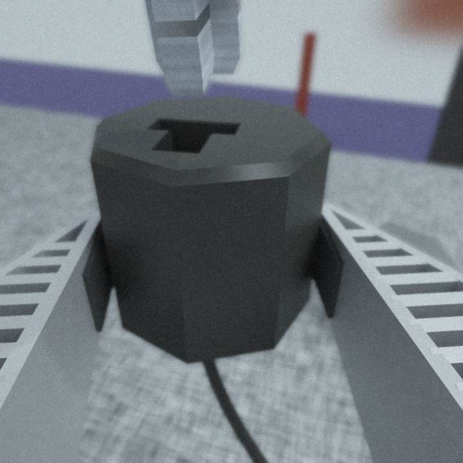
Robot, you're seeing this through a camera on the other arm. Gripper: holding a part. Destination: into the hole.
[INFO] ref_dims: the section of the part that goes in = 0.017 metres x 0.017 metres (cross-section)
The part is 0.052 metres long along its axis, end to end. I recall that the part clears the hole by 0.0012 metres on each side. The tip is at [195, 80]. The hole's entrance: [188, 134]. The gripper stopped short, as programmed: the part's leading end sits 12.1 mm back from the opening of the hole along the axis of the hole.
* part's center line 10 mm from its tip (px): [188, 25]
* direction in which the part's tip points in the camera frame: [0.07, 0.76, 0.64]
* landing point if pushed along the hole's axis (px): [198, 140]
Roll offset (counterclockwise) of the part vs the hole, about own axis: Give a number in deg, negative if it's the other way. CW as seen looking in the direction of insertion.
+2
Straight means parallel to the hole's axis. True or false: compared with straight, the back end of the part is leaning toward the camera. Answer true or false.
true
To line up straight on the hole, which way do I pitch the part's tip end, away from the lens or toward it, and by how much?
Toward the lens, 7°
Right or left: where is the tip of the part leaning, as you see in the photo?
right
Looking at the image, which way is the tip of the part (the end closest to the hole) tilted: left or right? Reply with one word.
right
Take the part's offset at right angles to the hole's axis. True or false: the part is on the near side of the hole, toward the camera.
True
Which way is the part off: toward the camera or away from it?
Toward the camera, 3.9 mm.
